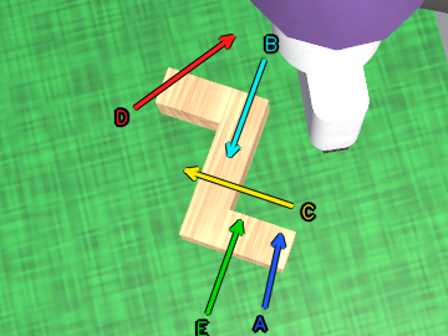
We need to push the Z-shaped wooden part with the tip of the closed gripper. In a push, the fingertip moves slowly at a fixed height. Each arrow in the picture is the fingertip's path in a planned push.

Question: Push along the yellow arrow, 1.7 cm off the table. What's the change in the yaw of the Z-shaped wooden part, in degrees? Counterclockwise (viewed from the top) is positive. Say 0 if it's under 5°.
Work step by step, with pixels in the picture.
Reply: The push goes from [292, 206] to [186, 170].
In the picture, it goes mostly left.
The center of mass is at [225, 170].
The push's line passes below the center of mass.
Pushing left, below the center of mass, turns it clockwise.
Answer: -20
